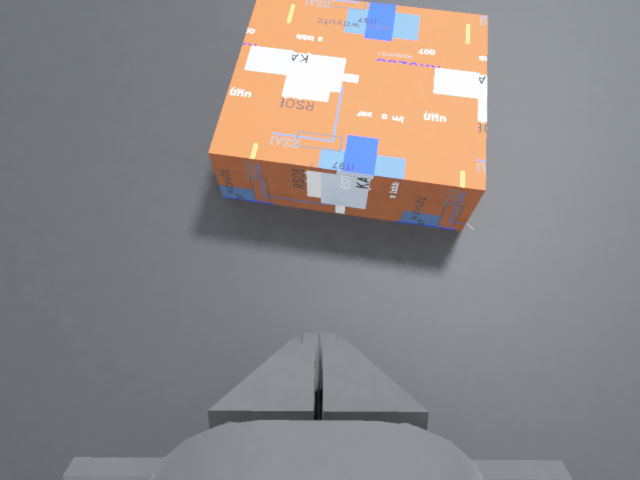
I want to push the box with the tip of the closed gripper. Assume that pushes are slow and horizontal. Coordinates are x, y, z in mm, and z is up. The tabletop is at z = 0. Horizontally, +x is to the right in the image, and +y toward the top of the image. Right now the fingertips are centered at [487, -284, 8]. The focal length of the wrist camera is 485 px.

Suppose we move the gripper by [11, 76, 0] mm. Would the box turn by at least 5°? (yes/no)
no

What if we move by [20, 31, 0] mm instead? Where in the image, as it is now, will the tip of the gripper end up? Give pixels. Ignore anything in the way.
[377, 266]

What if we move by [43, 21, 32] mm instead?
[477, 257]
